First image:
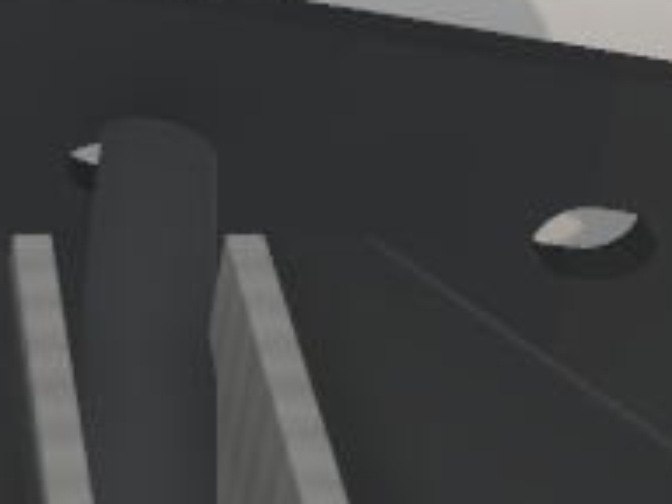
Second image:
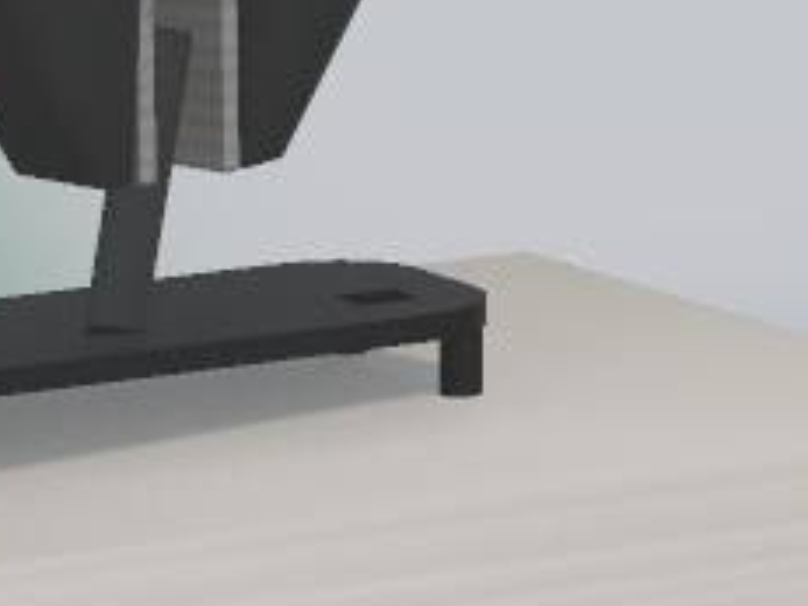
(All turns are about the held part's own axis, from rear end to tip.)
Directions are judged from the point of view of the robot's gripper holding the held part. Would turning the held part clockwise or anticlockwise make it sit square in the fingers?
Anticlockwise

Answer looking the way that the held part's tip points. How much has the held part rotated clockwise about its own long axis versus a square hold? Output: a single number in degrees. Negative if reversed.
9.8
